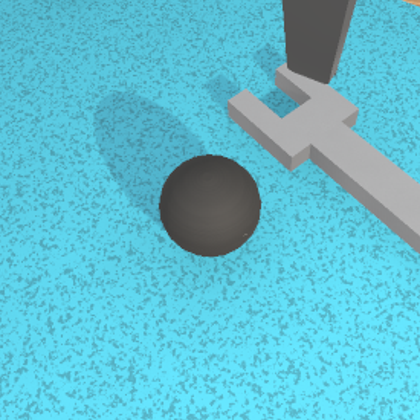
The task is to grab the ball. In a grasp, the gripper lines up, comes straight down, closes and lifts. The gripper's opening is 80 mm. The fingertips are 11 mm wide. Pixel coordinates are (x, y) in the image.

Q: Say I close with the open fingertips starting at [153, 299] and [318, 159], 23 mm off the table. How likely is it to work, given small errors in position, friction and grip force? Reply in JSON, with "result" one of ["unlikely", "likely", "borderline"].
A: {"result": "borderline"}
